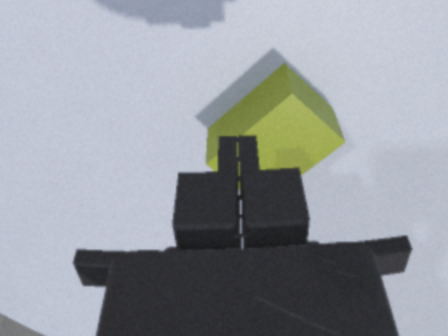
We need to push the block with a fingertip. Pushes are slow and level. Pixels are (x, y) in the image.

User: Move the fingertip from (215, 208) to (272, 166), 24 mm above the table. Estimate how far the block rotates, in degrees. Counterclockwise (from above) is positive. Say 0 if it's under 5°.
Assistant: 16

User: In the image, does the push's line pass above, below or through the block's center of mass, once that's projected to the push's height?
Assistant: Below it

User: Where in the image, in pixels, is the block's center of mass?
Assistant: (272, 135)

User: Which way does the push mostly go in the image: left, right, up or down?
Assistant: right
